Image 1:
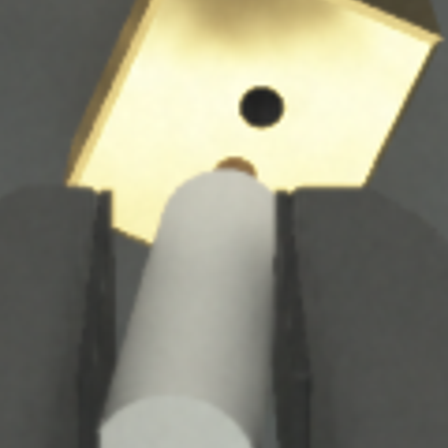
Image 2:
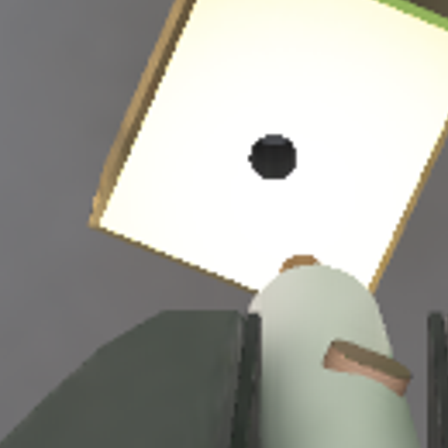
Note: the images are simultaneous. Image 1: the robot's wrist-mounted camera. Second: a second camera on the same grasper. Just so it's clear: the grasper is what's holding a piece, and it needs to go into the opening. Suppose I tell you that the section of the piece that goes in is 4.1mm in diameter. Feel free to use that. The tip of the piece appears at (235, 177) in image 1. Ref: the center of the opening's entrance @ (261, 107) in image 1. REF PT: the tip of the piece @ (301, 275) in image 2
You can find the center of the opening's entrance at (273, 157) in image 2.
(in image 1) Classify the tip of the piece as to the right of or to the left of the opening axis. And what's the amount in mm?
2 mm left
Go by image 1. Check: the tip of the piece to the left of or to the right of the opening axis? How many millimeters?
2 mm left
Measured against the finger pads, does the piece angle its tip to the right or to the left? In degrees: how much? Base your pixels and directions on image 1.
5° right
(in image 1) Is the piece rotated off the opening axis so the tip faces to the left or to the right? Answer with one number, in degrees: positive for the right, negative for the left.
+4
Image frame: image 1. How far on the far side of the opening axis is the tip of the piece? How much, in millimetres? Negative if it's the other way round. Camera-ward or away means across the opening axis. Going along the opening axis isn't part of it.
-2
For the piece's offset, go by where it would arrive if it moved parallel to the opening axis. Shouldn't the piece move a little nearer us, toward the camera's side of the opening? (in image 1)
No
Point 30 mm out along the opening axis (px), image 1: (263, 218)
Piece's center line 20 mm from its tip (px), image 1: (216, 267)
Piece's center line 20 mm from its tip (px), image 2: (321, 366)
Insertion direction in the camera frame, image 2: [-0.02, -0.25, 0.97]
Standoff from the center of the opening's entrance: 26 mm
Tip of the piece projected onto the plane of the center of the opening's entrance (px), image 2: (300, 181)
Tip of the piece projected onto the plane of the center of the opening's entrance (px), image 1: (236, 84)
